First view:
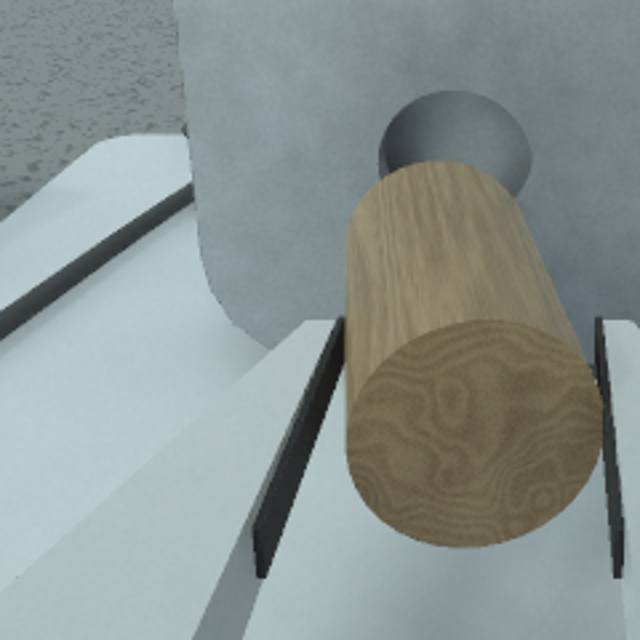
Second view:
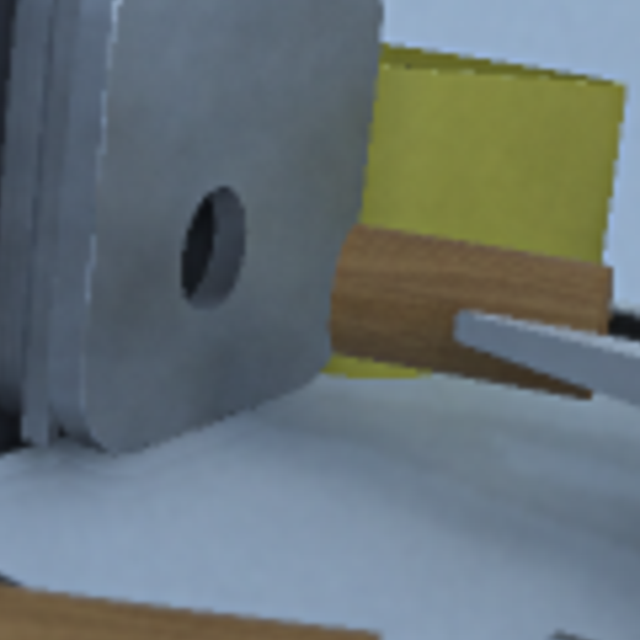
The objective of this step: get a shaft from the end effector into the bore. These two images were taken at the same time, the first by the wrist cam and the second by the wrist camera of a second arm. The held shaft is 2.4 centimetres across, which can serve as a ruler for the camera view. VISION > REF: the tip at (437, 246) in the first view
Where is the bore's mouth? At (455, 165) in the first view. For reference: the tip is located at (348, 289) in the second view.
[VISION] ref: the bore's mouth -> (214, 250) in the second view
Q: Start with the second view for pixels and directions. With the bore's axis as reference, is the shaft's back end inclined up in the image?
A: Yes

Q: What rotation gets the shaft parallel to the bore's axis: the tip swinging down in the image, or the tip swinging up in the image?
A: Up

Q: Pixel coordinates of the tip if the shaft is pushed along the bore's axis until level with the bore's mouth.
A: (213, 260)

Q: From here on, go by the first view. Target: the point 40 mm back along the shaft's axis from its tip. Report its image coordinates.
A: (470, 401)

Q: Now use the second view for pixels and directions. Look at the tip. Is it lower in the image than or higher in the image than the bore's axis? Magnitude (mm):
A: Lower, 2.0 mm

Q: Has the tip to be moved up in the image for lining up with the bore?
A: Yes

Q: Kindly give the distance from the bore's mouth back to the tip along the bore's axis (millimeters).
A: 28.3 mm

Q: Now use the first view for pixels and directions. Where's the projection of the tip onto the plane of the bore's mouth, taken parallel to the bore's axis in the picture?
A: (454, 176)

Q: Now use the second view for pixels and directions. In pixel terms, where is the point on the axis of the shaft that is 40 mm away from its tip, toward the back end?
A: (566, 327)

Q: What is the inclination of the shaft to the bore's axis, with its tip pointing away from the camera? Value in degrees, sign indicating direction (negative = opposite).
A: -10

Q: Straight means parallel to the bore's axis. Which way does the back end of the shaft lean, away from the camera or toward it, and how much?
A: Away from the camera, 10 degrees.

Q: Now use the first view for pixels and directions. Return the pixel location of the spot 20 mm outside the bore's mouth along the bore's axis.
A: (443, 210)

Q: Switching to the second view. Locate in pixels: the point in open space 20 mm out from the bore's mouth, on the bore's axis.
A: (309, 270)

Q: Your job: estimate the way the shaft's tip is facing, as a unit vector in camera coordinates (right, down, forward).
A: [-0.93, -0.19, 0.32]

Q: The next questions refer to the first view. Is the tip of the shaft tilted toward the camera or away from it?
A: away

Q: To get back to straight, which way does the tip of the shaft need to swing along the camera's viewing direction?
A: Toward the camera
